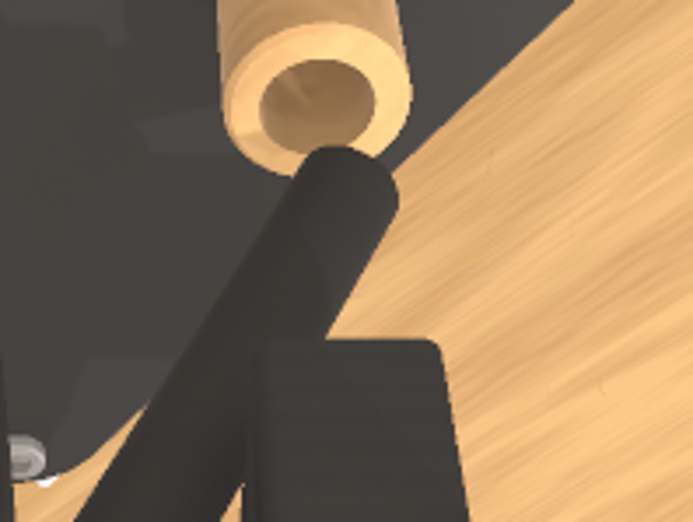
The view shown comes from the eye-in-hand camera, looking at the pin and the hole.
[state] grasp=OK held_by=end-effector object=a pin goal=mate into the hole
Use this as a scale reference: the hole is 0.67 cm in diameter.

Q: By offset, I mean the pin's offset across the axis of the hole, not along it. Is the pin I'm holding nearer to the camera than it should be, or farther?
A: It's farther than it should be.

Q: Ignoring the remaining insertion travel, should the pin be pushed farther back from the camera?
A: No.

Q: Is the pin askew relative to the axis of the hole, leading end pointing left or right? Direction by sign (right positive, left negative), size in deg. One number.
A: 26

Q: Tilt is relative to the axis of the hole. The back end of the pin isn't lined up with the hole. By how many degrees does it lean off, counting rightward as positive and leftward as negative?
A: -26°
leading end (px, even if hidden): (352, 183)
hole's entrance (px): (317, 107)
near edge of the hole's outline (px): (310, 59)
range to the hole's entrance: 9.7 cm
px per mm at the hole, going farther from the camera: 14.3
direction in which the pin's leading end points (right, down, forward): [0.45, -0.72, 0.53]
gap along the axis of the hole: 2.8 mm
